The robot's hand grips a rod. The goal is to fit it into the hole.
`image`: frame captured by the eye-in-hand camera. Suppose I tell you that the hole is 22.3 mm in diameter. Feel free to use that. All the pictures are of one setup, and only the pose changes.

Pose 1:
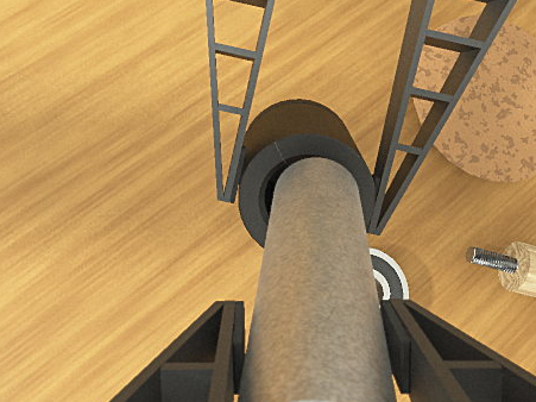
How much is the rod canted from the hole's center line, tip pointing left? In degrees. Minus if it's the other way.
-5
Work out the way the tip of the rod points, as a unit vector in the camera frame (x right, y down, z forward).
[0.13, -0.28, 0.95]

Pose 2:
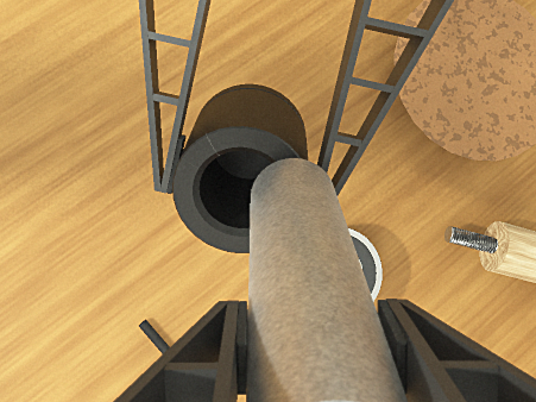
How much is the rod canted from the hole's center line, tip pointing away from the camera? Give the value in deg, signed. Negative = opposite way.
4
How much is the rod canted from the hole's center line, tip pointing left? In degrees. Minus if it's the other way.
2
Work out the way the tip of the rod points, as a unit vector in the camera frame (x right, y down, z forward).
[0.04, -0.28, 0.96]

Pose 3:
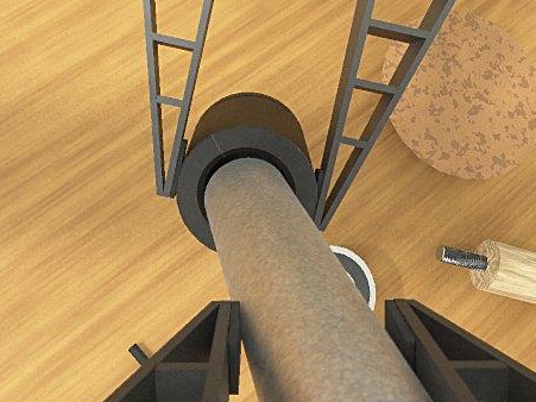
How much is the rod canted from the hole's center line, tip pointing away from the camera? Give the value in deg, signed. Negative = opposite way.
0
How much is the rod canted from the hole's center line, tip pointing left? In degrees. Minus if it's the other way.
10
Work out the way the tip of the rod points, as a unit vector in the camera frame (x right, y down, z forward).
[-0.14, -0.28, 0.95]

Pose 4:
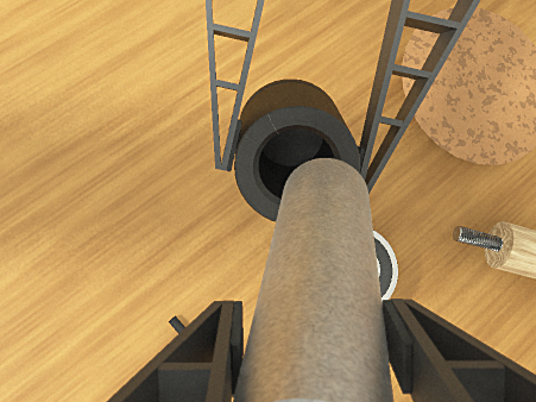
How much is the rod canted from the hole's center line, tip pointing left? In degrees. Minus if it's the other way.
-7
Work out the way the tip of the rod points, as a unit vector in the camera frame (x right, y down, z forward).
[0.17, -0.28, 0.95]

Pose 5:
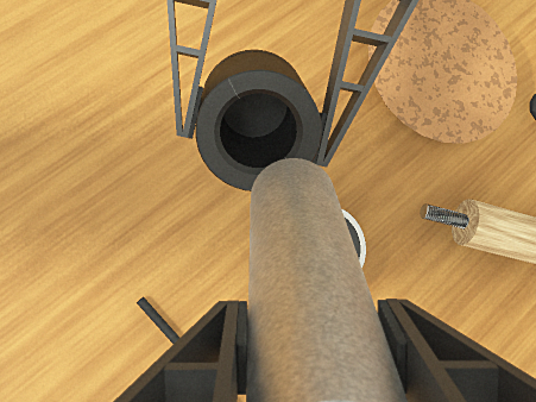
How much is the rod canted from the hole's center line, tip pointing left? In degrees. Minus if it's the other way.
-2
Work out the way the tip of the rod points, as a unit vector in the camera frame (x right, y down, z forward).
[0.04, -0.28, 0.96]
